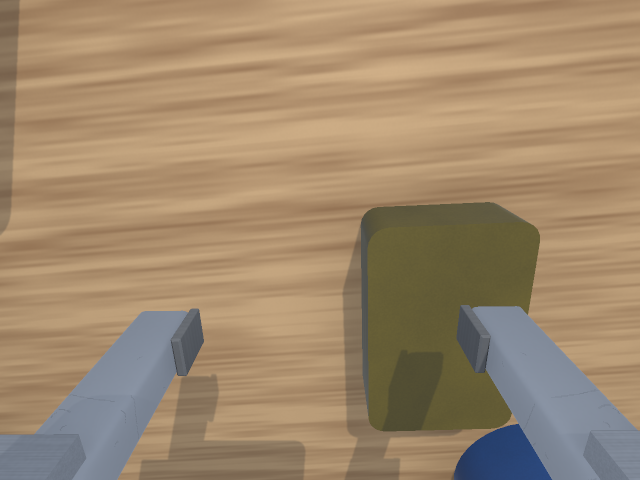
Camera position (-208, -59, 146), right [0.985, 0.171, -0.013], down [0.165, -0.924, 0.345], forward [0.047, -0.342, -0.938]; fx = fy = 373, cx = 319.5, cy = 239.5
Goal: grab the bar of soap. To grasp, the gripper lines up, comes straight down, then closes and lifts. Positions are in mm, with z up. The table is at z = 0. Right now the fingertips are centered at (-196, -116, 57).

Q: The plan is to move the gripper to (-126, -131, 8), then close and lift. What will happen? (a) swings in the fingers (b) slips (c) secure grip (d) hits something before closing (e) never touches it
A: d

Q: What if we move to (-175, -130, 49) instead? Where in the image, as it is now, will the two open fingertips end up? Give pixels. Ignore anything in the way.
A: (275, 361) and (503, 358)

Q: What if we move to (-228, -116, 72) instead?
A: (48, 341) and (348, 337)
